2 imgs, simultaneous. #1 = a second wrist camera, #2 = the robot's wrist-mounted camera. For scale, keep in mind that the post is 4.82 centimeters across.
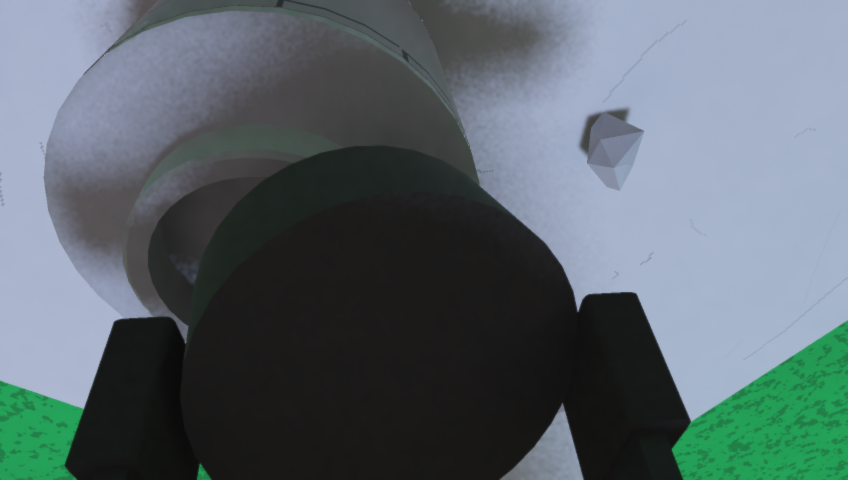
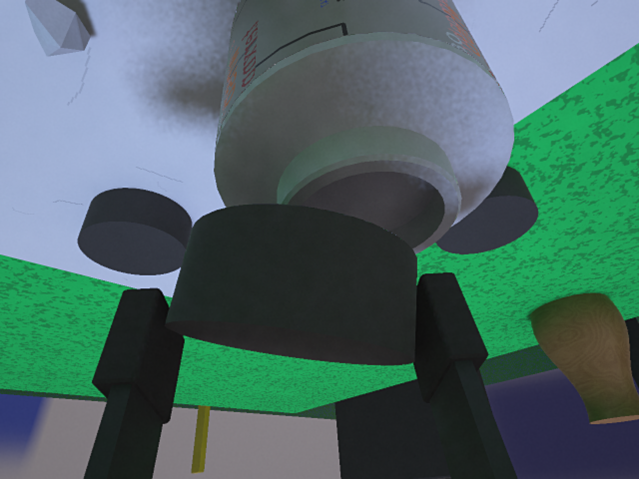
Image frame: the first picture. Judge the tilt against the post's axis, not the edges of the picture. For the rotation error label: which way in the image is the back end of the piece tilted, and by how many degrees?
Right, 8.4°
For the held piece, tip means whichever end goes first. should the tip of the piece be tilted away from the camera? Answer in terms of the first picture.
no
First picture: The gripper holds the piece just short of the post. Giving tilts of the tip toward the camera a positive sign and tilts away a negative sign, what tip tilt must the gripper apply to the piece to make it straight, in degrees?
+13.5°
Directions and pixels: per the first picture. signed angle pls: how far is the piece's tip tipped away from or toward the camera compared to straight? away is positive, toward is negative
+13.5°
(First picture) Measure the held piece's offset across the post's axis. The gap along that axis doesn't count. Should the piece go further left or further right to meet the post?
left
